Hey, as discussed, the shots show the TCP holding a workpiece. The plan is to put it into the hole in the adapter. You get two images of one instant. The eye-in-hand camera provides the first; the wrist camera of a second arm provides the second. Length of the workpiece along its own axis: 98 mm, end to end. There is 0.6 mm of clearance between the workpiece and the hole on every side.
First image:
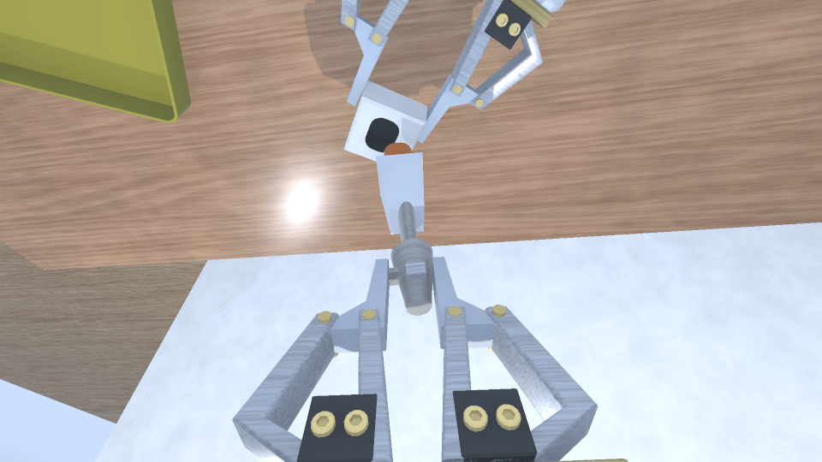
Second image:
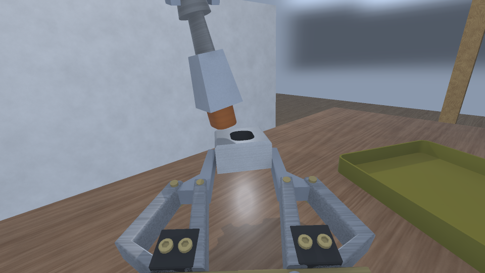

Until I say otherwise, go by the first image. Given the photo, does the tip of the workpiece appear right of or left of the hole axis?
right
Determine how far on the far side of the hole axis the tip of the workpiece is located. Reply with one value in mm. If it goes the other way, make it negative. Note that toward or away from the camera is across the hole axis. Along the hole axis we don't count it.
6.8
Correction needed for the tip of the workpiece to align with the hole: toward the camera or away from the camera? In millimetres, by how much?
toward, 6.8 mm
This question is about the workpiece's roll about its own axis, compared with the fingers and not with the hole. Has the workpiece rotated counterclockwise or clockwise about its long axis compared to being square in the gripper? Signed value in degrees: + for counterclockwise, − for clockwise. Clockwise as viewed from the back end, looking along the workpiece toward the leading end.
0
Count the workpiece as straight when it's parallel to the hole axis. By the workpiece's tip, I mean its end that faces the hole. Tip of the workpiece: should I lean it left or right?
Right.
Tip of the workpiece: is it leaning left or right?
Left.
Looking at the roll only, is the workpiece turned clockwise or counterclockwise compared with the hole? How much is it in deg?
counterclockwise, 24°
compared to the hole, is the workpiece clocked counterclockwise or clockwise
counterclockwise
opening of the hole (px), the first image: (381, 135)
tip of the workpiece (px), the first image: (398, 157)
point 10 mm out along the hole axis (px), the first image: (379, 146)
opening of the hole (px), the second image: (241, 135)
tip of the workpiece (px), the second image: (223, 124)
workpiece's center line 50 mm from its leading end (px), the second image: (204, 52)
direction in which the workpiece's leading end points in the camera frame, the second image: [0.21, 0.90, 0.38]
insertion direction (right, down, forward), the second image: [0.05, 0.95, 0.32]
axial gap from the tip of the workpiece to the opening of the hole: 8.2 mm
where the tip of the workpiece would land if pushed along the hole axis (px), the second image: (224, 135)
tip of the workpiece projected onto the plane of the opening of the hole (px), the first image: (399, 149)
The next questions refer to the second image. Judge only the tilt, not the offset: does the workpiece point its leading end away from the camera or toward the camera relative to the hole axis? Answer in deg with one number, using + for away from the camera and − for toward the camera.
4
